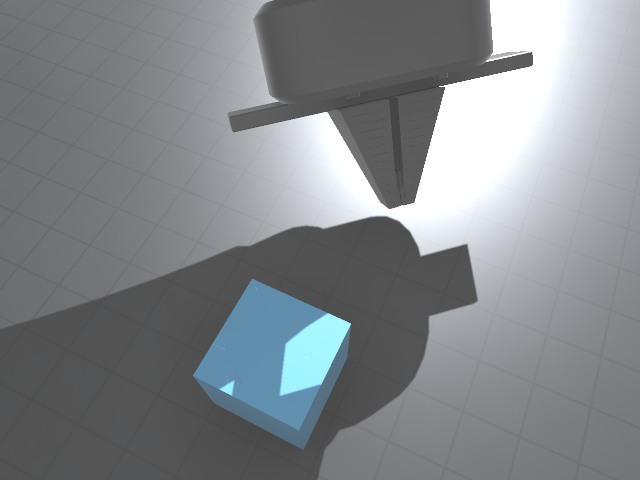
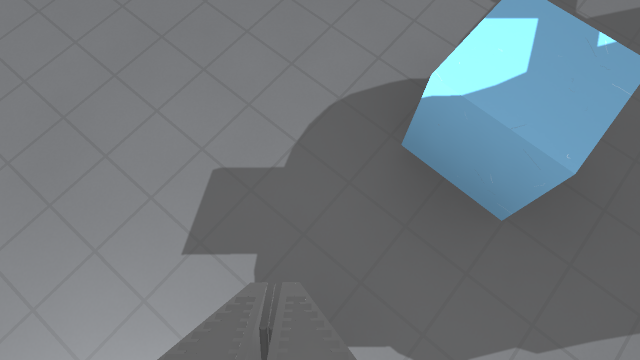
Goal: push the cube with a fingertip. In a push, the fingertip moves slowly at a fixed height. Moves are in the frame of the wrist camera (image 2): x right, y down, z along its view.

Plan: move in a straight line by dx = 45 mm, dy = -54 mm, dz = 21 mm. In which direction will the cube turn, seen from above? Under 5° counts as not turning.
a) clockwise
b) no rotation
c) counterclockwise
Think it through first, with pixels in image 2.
The push goes from (276, 303) to (441, 95).
In image 2, it goes mostly up.
The center of mass is at (509, 110). Projected to the push's height, it's at (515, 103).
The push's line passes left of the center of mass.
Pushing up, left of the center of mass, turns it clockwise.
Answer: a
